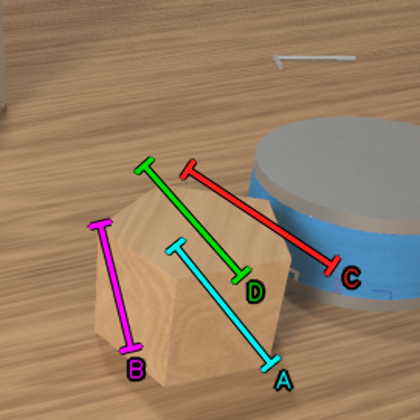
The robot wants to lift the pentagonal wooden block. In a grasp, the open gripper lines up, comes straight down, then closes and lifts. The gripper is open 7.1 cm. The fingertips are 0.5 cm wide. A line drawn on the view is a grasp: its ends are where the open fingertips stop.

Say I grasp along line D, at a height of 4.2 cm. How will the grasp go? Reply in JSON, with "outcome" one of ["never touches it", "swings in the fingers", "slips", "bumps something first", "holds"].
{"outcome": "never touches it"}
